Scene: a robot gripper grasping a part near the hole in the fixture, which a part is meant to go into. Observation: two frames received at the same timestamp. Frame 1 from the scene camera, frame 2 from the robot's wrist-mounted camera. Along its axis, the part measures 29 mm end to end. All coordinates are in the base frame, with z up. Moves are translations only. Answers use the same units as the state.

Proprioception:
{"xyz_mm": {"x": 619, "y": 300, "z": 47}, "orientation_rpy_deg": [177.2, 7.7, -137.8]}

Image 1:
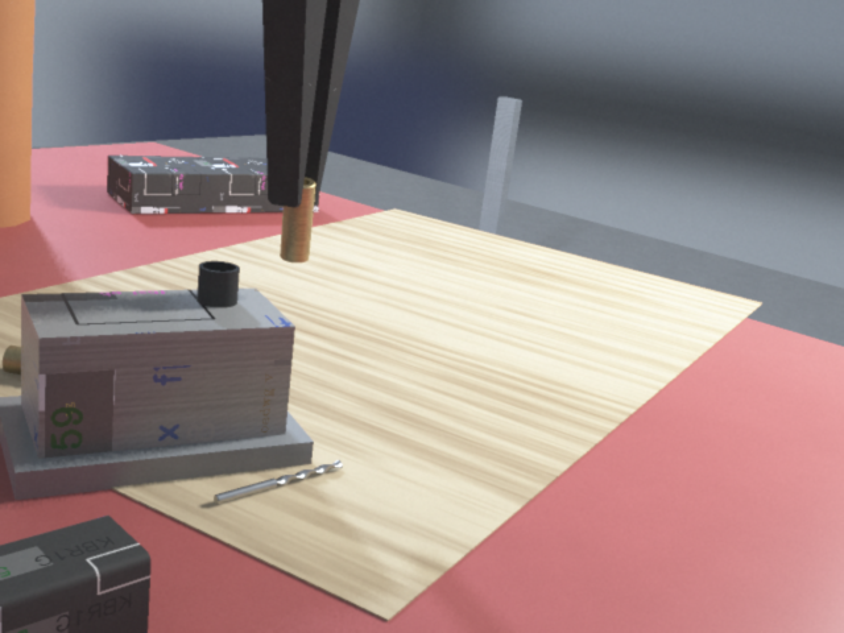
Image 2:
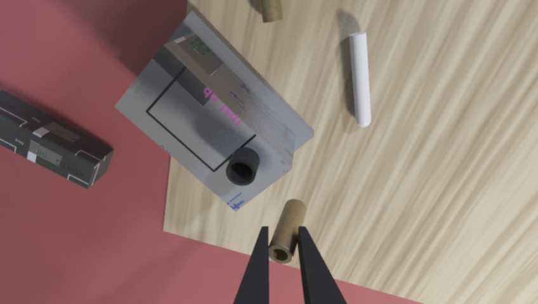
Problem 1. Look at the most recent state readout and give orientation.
[177.2, 7.7, -137.8]

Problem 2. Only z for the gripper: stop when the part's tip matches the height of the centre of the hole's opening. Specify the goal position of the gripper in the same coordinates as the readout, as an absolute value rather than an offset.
{"x": 619, "y": 300, "z": 46}
